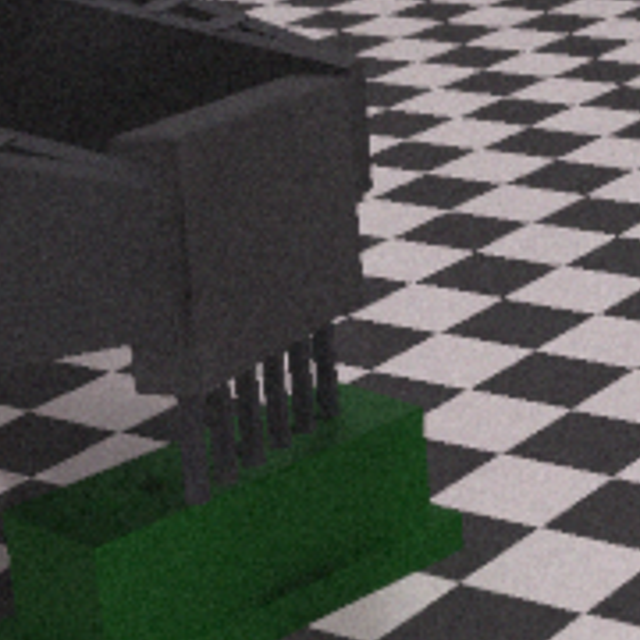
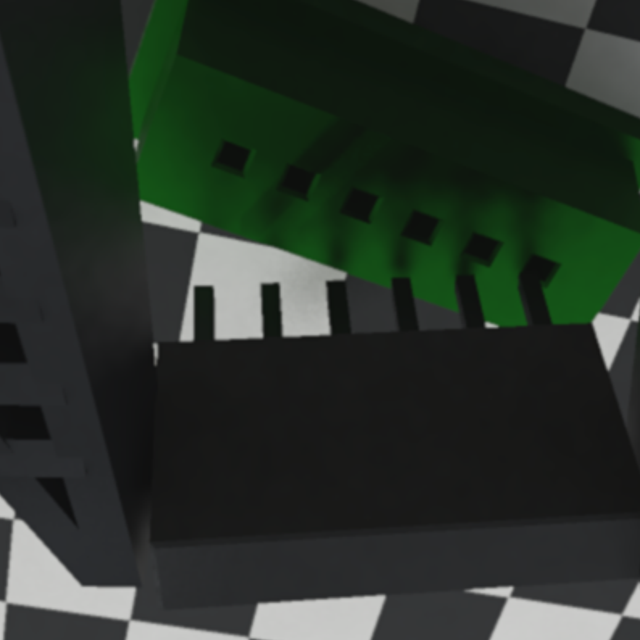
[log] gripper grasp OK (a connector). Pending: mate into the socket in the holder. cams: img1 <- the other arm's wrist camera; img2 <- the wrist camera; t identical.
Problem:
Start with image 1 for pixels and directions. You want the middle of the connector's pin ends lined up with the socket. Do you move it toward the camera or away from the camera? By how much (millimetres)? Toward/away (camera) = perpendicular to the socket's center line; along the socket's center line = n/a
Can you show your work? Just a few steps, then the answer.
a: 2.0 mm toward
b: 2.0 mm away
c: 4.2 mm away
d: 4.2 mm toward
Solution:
Image 1: leading end at [267, 455], socket at [221, 457]
Image 2: leading end at [368, 286], socket at [392, 216]
Let g be the gap along the axis, d the offset away from image 1's camera, and s the offset to the right in image 1
s ≈ 4.0 mm
In image 1 it looks -0.3 mm out along the axis: 0.92 g + 0.38 d = -0.3
In image 2 it looks -1.8 mm across the axis (right is positive): 0.88 d + 0.48 s = -1.8
Solving: g = 1.4 mm, d = -4.2 mm
Answer: c

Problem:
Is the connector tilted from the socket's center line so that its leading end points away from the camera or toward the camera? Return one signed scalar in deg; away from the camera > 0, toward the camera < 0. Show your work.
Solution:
Leading end at [267, 455]
30 mm back along its center line: [236, 114]
If it were straight, that would be at [233, 122]
The difference has a component of 9.2 px away from the camera
At about 3.05 px/mm, that's 9.2 / 3.05 = 3.0 mm
Its back end leans asin(3.0 / 30) = 6° that way, so its leading end points toward the camera
Answer: -6

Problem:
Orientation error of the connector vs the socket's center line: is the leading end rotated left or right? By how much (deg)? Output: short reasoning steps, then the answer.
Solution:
Leading end at [267, 455]
30 mm back along its center line: [236, 114]
If it were straight, that would be at [233, 122]
The difference has a component of 3.9 px right
At about 12.11 px/mm, that's 3.9 / 12.11 = 0.3 mm
Its back end leans asin(0.3 / 30) = 1° that way, so its leading end points left
Answer: 1° left

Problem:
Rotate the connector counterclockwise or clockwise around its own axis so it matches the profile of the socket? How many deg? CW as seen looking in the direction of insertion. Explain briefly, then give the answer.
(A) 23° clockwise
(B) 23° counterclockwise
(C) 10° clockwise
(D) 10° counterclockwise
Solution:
Across its leading end, its midline runs from [259, 455] to [275, 456]
Matched to the socket, that would run from [261, 454] to [273, 457]
So it's rolled about 23° counterclockwise
Answer: A
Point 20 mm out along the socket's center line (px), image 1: [197, 242]
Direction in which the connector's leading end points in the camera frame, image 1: [0.05, 0.96, 0.29]
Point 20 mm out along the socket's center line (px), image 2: [391, 387]
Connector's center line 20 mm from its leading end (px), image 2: [391, 453]
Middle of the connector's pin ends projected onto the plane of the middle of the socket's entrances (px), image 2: [368, 275]
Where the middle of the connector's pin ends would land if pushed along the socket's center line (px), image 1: [269, 470]

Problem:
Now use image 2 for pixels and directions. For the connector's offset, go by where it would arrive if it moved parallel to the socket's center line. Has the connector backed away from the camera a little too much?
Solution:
Yes

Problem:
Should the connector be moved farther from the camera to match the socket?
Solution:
No
